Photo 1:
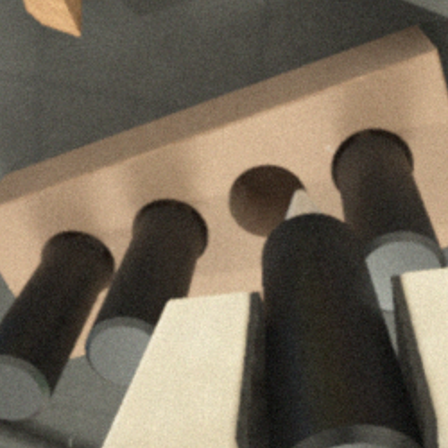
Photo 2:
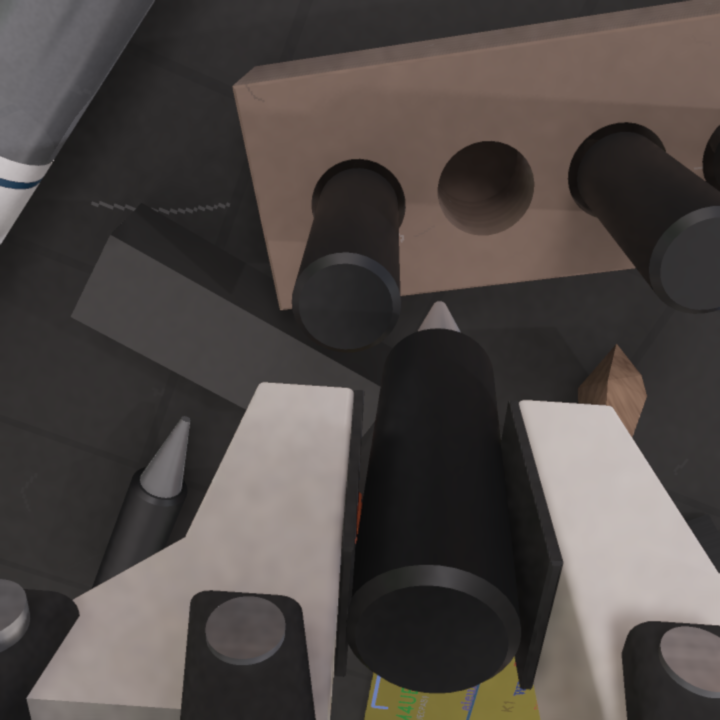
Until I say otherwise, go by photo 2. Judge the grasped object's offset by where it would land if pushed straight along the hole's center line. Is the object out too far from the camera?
Yes
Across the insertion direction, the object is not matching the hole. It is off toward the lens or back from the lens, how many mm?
Back from the lens, 7.7 mm.
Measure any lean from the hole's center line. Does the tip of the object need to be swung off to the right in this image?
No.
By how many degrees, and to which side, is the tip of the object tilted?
3.6° to the right
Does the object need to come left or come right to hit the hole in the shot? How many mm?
Right, 11.2 mm
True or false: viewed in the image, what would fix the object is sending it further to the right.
True
